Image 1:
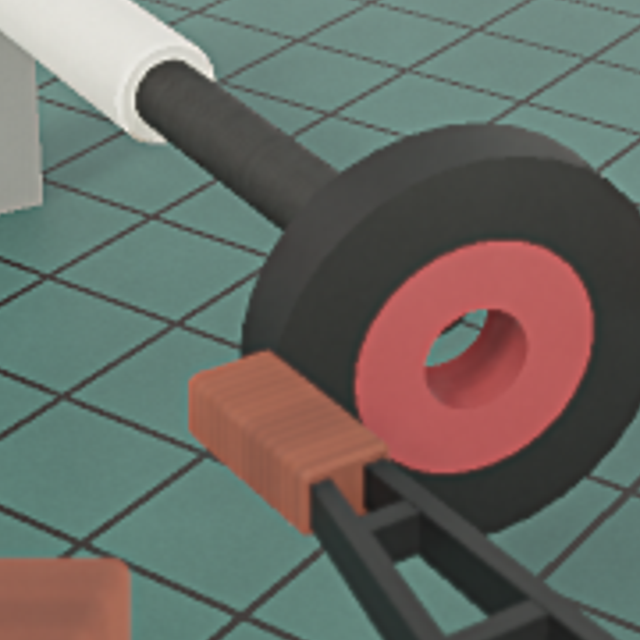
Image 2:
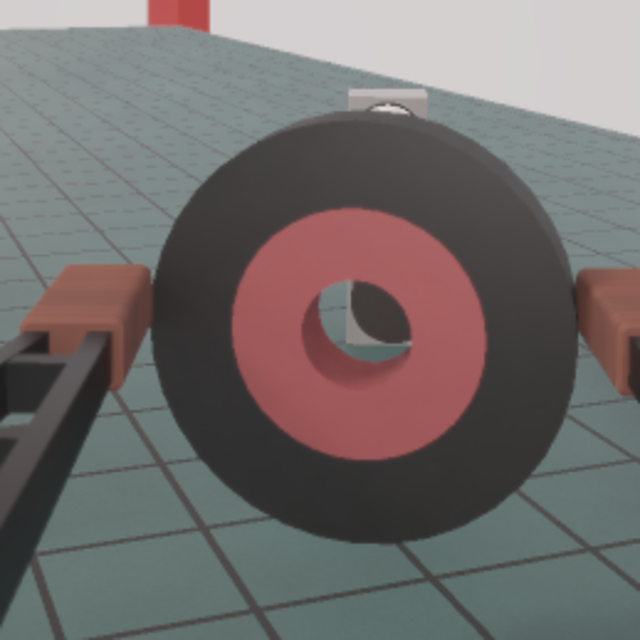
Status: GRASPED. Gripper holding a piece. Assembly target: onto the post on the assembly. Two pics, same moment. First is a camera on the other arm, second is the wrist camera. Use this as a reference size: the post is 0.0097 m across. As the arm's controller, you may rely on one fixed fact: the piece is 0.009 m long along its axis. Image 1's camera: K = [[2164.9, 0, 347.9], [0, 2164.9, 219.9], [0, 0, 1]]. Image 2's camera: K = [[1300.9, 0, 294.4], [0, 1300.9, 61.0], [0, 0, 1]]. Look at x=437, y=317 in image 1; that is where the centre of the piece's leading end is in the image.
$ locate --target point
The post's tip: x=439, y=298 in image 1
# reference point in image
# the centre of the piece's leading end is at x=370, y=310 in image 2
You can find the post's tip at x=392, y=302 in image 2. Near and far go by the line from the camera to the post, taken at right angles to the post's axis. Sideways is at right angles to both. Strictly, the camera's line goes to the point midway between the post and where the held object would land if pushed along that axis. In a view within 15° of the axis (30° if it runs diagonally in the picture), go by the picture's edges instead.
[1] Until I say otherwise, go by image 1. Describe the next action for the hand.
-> Swing the piece's tail end 6° up in the image and 6° farther from the camera, pivoting on its leading end. Shift the piece 1.8 mm up in the image and 1.8 mm farther from the camera. Then push it straight on.
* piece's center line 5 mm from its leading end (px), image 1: x=458, y=339
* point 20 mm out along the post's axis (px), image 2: x=394, y=358
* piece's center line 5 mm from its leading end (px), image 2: x=363, y=323
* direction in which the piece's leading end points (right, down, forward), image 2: [0.22, -0.09, 0.97]
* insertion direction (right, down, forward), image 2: [0.07, -0.09, 0.99]
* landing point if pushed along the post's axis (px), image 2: x=370, y=301
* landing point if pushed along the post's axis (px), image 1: x=419, y=303
